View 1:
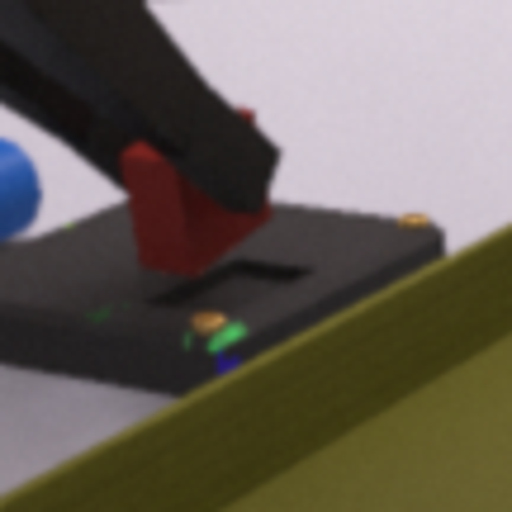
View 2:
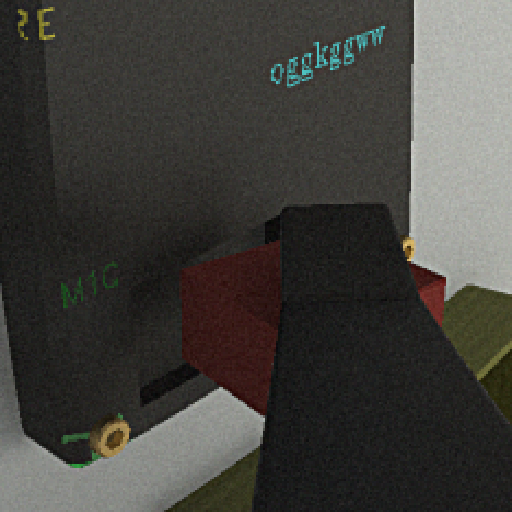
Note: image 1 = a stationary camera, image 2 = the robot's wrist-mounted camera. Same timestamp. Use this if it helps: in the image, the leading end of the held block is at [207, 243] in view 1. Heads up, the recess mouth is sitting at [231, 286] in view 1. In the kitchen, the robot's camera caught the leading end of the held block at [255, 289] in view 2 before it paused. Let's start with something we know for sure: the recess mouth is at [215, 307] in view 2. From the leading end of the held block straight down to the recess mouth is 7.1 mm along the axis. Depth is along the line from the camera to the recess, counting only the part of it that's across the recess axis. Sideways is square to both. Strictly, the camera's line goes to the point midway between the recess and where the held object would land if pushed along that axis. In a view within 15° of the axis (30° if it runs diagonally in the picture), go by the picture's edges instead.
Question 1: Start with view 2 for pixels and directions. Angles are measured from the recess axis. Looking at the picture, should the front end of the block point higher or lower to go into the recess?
lower

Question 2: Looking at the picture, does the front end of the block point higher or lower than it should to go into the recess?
higher

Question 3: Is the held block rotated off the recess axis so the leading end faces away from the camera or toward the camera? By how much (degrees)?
Away, 9°

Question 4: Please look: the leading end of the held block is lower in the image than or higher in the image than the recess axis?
Higher

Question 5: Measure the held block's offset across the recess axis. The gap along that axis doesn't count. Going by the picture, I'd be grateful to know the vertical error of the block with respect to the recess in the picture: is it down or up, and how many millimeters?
Up, 5 mm

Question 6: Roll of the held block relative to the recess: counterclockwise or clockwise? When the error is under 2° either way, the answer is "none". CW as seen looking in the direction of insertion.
Clockwise
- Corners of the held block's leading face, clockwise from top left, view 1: [140, 268], [219, 210], [273, 219], [195, 279]
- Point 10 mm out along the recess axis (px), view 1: [229, 232]
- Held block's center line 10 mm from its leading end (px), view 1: [198, 193]
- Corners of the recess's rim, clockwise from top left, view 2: [130, 288], [282, 212], [284, 321], [141, 407]
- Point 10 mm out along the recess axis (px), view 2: [270, 330]
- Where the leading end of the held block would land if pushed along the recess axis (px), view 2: [215, 273]
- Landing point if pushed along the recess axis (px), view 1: [209, 281]

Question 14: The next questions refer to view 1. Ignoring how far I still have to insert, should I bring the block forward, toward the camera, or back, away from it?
I should bring it forward.
